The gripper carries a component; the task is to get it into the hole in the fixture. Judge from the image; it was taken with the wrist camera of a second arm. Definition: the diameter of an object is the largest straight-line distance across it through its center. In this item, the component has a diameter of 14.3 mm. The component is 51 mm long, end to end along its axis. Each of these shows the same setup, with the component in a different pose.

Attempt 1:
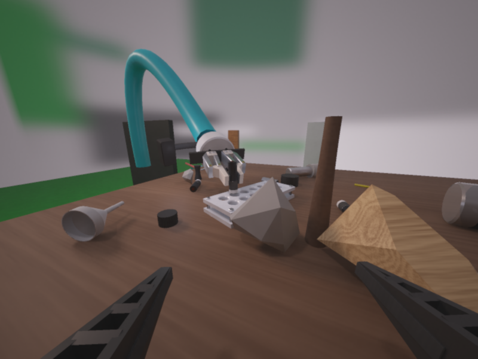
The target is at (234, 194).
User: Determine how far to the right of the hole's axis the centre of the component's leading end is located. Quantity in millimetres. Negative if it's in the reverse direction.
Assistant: -2
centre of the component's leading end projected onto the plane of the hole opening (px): (233, 193)

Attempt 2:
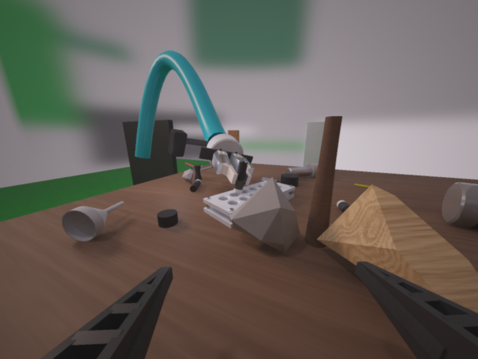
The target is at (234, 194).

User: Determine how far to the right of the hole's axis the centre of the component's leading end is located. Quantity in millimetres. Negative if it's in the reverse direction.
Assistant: 5
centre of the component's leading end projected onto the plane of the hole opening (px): (237, 193)

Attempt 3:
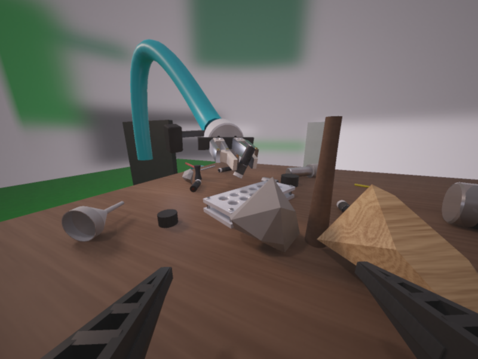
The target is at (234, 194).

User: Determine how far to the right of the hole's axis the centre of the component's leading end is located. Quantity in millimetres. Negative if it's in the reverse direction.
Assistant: 4
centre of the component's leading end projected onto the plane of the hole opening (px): (237, 195)

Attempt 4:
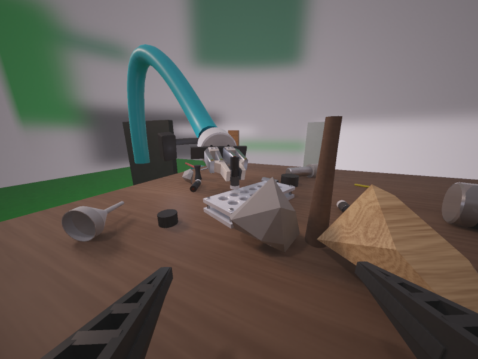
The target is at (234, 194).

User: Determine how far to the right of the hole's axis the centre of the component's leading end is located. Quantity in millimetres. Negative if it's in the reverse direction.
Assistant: 0
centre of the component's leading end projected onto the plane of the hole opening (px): (234, 194)

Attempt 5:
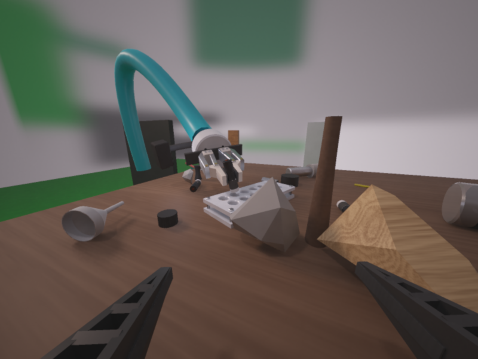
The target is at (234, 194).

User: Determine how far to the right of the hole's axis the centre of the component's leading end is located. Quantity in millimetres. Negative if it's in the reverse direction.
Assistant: 0
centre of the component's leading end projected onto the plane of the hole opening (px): (235, 195)

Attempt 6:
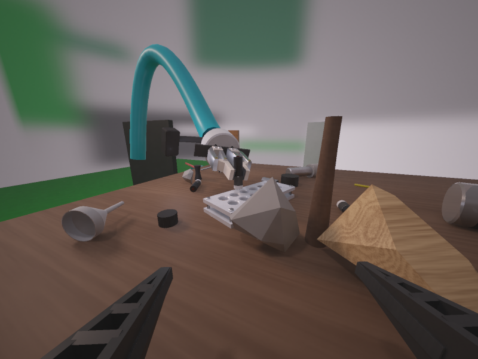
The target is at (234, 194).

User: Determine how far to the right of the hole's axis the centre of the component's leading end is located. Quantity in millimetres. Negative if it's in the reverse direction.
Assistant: 6
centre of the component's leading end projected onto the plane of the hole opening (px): (238, 194)

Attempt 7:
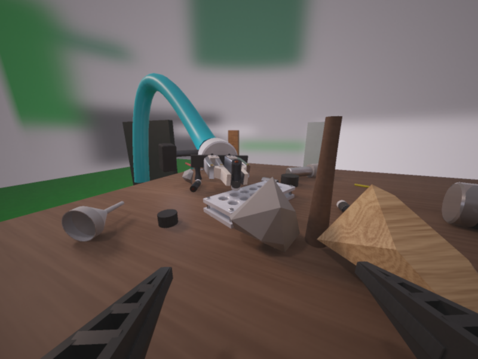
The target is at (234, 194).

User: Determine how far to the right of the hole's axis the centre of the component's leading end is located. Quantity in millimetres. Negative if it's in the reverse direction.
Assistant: 2
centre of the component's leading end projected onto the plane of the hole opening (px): (235, 195)

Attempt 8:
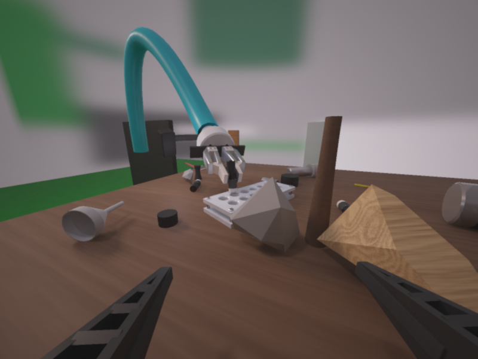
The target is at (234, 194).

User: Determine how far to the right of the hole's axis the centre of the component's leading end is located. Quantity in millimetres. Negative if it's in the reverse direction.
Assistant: -3
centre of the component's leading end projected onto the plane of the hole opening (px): (233, 193)
